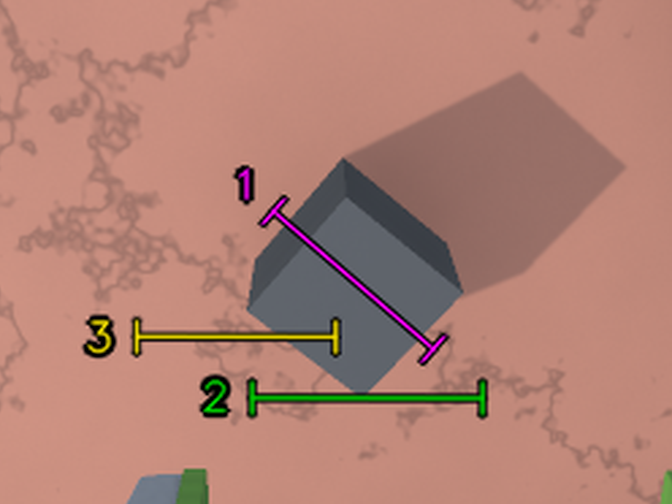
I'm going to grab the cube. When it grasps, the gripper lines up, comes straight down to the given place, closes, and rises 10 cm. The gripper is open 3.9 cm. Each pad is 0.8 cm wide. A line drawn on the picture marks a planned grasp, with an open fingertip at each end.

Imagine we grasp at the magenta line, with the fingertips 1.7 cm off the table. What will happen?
It's held firmly, and lifts cleanly.
